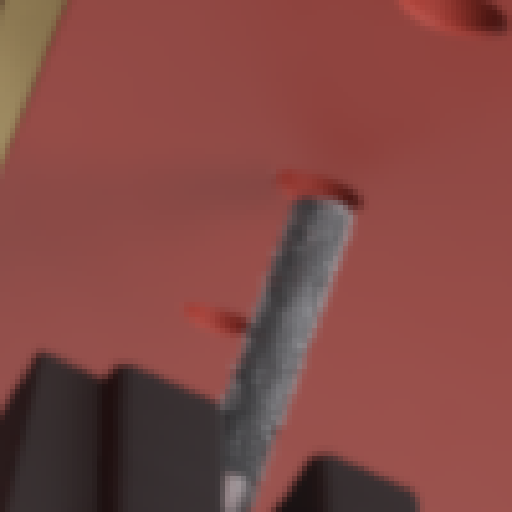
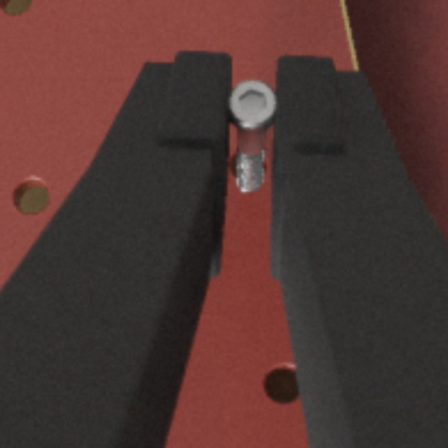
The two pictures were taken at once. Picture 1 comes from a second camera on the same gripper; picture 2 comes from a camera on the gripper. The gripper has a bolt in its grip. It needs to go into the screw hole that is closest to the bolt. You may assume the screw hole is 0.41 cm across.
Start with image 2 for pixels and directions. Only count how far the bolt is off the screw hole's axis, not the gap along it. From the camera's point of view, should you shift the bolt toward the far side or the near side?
The far side

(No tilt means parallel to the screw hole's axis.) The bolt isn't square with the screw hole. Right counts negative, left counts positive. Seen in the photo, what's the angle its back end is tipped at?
-2°

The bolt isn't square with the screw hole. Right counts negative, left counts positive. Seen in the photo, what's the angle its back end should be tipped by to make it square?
2°
